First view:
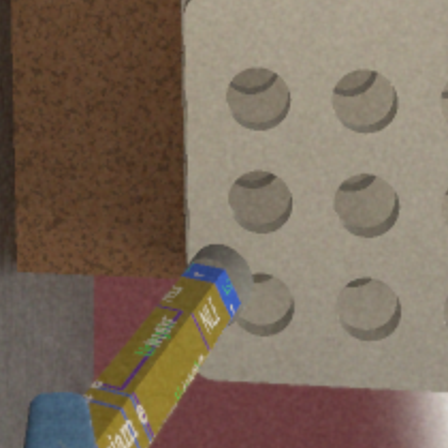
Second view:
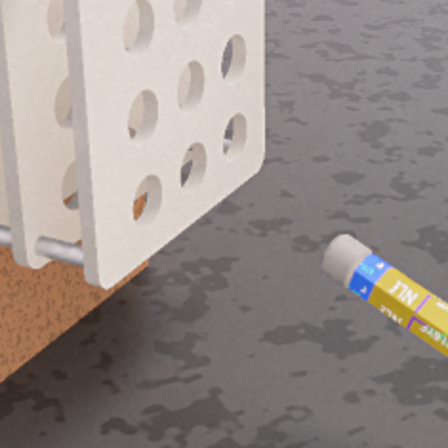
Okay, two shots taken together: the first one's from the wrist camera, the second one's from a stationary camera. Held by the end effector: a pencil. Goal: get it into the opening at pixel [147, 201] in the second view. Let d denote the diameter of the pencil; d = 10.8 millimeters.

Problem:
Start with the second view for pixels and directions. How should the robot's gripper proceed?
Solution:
Swing the pencil's tail end 20 degrees up in the image and 4 degrees toward the camera, pivoting on its leading end. Shift the pencil 1.3 mm up in the image and 17.6 mm toward the camera. Then guide it straight in.
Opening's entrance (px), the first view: (258, 99)
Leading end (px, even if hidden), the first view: (223, 275)
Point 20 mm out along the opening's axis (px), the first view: (268, 139)
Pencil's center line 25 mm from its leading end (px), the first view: (177, 338)
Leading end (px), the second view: (331, 250)
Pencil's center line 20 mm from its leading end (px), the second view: (399, 297)
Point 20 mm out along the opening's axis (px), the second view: (220, 218)
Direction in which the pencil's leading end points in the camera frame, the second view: [-0.78, -0.55, 0.30]
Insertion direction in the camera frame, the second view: [-0.89, -0.23, 0.40]
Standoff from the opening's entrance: 41.7 mm
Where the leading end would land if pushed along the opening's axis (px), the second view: (180, 214)
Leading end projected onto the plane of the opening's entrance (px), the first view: (210, 167)
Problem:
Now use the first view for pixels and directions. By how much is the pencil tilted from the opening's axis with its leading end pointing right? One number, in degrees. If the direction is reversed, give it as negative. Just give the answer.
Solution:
18
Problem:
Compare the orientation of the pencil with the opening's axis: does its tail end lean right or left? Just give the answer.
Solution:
Left
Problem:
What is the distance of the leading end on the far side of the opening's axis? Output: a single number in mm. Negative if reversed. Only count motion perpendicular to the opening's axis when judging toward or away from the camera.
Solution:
12.8
